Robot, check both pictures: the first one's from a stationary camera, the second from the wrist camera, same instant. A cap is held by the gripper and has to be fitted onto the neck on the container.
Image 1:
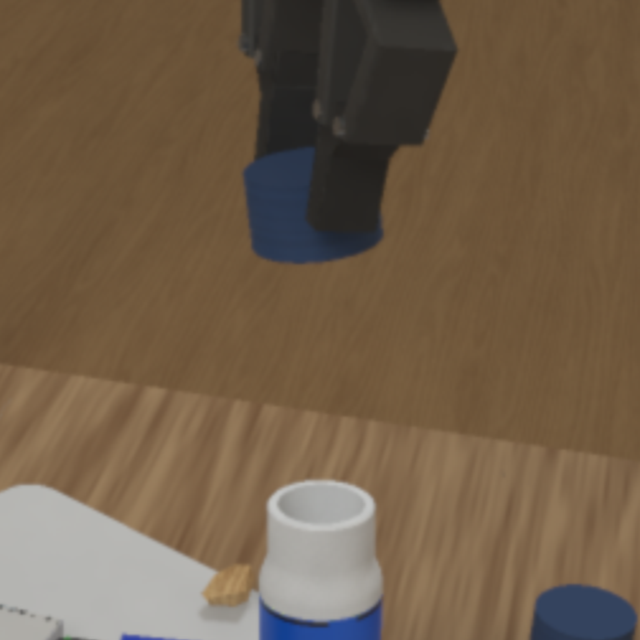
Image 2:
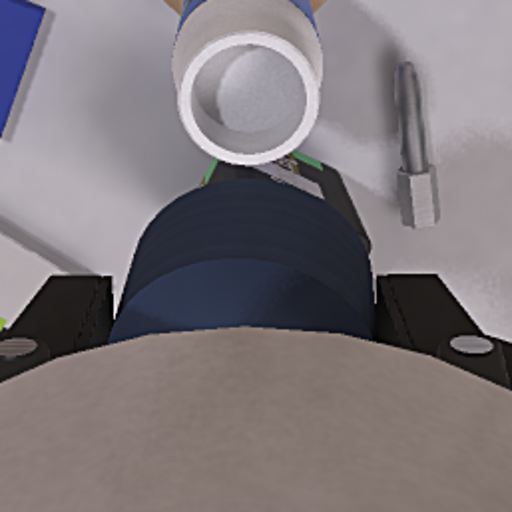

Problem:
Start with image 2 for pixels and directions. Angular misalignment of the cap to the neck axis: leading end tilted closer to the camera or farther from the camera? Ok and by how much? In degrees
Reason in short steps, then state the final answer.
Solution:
If it were straight, the cap would be seen about 29° from end-on
It's seen about 34° from end-on
Its back end leans 34 - 29 = 5° farther from the camera, so its leading end points closer to the camera
Answer: 5° closer
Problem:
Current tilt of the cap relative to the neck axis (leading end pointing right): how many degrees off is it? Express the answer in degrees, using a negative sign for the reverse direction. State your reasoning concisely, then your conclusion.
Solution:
Leading end at (251, 283)
10 mm back along its center line: (247, 323)
If it were straight, that would be at (252, 318)
The difference has a component of 5.2 px left
At about 7.18 px/mm, that's 5.2 / 7.18 = 0.7 mm
Its back end leans asin(0.7 / 10) = 4° that way, so its leading end points right
Answer: 4
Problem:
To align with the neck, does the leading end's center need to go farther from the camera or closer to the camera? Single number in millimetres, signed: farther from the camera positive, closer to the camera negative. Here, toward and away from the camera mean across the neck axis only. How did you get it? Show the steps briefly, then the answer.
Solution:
Image 2: leading end at (251, 283), neck at (248, 100)
Image 1: leading end at (317, 241), neck at (321, 503)
Let g be the gap along the axis, d the offset away from image 2's camera, and s the offset to the right in image 2
s ≈ 0.0 mm
In image 2 it looks 27.1 mm out along the axis: 0.32 g + 0.95 d = 27.1
In image 1 it looks 70.8 mm out along the axis: 0.89 g - 0.16 d - 0.43 s = 70.8
Solving: g = 79.8 mm, d = 1.6 mm
Answer: -1.6
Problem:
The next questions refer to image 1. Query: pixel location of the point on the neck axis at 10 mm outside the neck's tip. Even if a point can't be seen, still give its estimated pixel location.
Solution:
(321, 472)
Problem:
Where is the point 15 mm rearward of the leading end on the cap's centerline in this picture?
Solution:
(312, 187)
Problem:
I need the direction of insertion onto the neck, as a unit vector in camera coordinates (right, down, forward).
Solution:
[-0.02, 0.87, 0.49]
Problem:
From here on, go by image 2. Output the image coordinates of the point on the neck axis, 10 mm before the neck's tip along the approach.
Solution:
(248, 116)
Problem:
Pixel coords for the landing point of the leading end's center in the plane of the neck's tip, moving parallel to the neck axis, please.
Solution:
(248, 106)
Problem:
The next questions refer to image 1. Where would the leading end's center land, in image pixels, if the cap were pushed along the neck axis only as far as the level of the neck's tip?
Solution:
(316, 504)
